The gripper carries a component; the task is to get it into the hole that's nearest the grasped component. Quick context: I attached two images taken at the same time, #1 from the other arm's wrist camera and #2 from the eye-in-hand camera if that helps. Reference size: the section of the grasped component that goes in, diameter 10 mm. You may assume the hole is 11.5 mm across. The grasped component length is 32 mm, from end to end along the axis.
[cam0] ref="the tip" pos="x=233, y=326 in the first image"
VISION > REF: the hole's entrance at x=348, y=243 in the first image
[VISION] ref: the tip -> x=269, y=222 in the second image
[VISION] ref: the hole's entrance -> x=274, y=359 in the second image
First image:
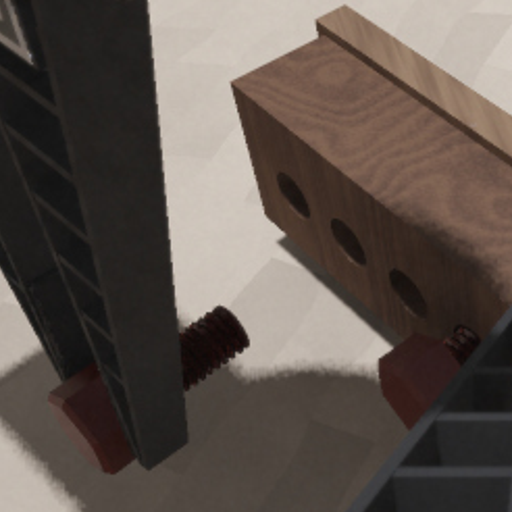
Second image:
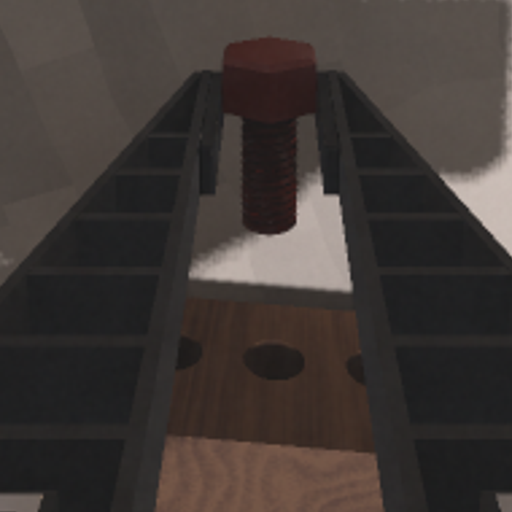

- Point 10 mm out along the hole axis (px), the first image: x=306, y=269
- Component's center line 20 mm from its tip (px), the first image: x=138, y=393
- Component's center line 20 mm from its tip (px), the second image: x=269, y=115
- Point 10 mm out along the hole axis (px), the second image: x=278, y=311
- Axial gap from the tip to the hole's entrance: 27.9 mm
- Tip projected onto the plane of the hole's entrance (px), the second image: x=258, y=361
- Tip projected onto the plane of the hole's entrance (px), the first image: x=356, y=248
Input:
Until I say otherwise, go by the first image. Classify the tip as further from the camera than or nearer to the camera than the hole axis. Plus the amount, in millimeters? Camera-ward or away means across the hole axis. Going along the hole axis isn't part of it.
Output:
2.5 mm nearer
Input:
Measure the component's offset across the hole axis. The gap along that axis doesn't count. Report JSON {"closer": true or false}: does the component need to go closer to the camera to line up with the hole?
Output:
{"closer": false}
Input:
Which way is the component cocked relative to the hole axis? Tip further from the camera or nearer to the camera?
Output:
Further
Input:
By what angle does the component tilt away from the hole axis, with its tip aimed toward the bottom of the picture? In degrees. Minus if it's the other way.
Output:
-3
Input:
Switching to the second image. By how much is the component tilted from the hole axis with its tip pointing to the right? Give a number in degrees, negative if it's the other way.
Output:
4
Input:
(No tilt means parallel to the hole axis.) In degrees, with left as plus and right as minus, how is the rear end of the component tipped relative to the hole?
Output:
+4°
